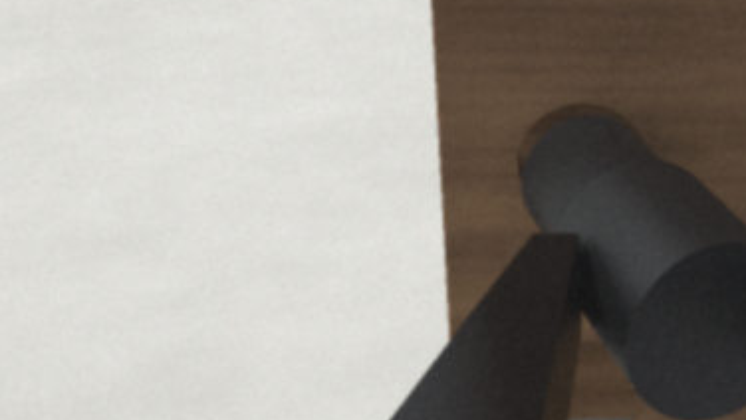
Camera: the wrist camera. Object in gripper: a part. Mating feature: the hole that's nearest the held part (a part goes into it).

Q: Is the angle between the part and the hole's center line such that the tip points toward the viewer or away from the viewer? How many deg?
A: Away, 3°
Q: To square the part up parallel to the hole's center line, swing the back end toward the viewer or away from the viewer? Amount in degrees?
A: Away, 3°
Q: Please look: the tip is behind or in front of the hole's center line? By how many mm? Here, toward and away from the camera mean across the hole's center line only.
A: 0 mm
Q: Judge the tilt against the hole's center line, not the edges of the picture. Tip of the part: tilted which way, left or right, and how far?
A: 22° to the left
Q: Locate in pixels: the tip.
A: (581, 173)
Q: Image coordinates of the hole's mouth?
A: (583, 164)
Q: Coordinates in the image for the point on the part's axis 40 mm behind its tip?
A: (700, 313)
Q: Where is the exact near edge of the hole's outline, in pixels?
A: (591, 104)
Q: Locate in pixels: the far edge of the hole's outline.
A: (575, 223)
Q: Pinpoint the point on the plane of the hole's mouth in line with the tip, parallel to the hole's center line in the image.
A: (582, 163)
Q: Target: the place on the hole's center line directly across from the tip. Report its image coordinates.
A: (582, 174)
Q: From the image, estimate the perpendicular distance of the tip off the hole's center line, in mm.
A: 0 mm
